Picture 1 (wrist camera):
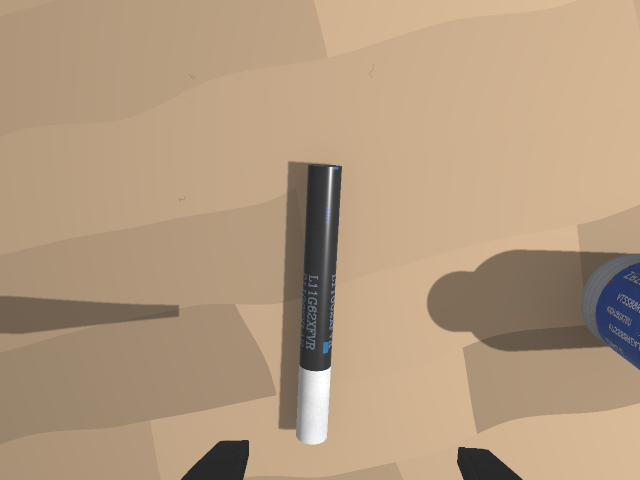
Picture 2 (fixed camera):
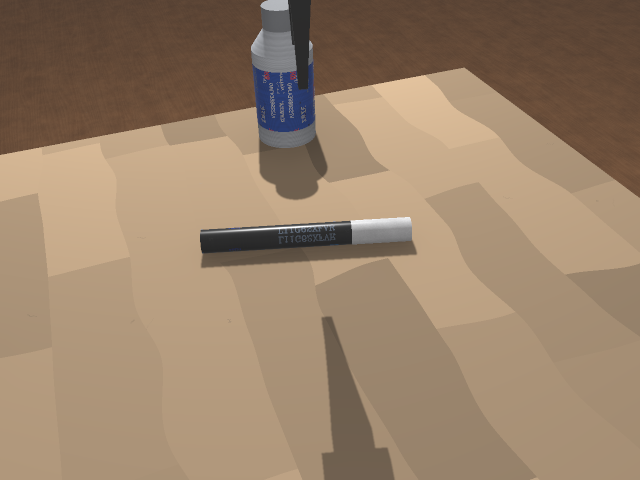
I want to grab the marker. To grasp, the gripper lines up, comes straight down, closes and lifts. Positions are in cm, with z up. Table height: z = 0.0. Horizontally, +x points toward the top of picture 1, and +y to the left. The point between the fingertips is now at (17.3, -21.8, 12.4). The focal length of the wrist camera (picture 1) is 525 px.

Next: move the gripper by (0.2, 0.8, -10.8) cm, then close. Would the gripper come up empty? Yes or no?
Yes

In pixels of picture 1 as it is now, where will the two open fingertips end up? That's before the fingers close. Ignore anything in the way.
(264, 310) and (385, 314)

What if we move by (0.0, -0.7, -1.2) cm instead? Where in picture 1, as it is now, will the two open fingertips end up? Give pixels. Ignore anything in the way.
(277, 424) and (470, 431)

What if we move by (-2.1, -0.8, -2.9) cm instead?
(286, 451) and (456, 457)

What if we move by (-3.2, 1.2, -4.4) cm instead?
(237, 454) and (392, 459)

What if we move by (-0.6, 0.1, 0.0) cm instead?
(246, 468) and (452, 475)
